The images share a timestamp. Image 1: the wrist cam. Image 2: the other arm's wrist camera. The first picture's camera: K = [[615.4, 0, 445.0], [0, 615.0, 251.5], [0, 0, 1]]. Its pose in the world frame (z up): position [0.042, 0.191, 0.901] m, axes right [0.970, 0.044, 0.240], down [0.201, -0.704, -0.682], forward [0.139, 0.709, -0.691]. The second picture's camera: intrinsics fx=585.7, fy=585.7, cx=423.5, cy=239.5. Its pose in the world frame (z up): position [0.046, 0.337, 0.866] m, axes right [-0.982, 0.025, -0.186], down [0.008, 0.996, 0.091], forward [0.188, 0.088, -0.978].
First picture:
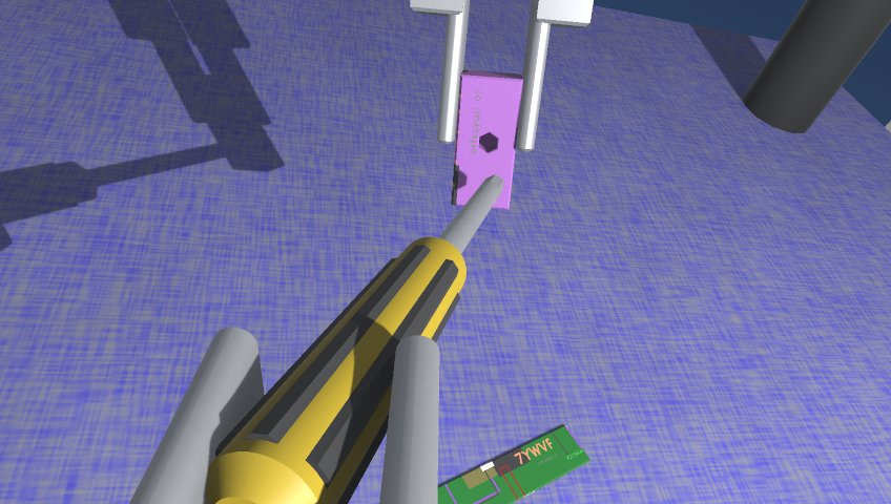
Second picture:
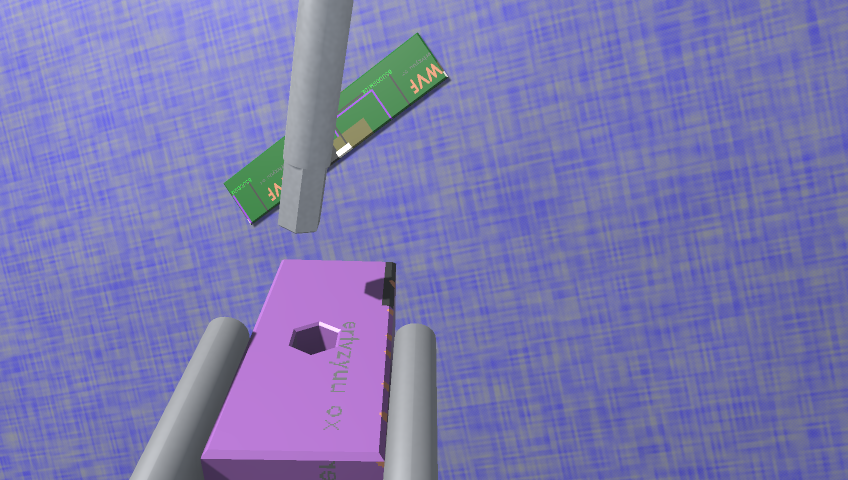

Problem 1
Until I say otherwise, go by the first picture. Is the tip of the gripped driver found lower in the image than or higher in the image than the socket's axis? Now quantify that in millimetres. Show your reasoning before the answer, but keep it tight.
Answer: Leading end at (494, 183), socket at (487, 143)
Gap along the axis ≈ 12.3 mm
Pushed straight in, it lands at (494, 173)
Its miss has a component of 30.4 px down in the image
Scale that way ≈ 3.02 px/mm
Offset = 30.4 / 3.02 = 10.1 mm
So: 10.1 mm lower

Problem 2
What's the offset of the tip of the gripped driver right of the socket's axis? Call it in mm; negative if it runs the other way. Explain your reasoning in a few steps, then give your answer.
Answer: Leading end at (494, 183), socket at (487, 143)
Gap along the axis ≈ 12.3 mm
Pushed straight in, it lands at (494, 173)
Its miss has a component of 7.8 px right
Scale that way ≈ 3.08 px/mm
Offset = 7.8 / 3.08 = 2.5 mm
So: 2.5

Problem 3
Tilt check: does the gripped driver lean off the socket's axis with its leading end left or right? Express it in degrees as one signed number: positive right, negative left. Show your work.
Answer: Leading end at (494, 183)
50 mm back along its center line: (458, 234)
If it were straight, that would be at (493, 241)
The difference has a component of 35.9 px left
At about 4.24 px/mm, that's 35.9 / 4.24 = 8.5 mm
Its tail end leans asin(8.5 / 50) = 10° that way, so its leading end points right
So: 10

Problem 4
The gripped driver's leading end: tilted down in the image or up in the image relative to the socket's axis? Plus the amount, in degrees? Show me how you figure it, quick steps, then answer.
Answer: Leading end at (494, 183)
50 mm back along its center line: (458, 234)
If it were straight, that would be at (493, 241)
The difference has a component of 5.0 px up in the image
At about 3.96 px/mm, that's 5.0 / 3.96 = 1.3 mm
Its tail end leans asin(1.3 / 50) = 1° that way, so its leading end points down in the image
So: 1° down
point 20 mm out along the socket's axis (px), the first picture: (486, 157)
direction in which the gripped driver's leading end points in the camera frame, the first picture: [0.25, -0.34, 0.91]
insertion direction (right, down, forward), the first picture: [0.08, -0.37, 0.92]
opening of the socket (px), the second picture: (315, 337)
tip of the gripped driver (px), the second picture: (298, 224)
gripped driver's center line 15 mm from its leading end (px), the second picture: (311, 124)
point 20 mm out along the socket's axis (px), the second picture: (307, 204)
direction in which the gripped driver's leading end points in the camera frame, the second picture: [-0.21, 0.86, 0.46]
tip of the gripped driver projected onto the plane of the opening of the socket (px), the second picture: (304, 297)
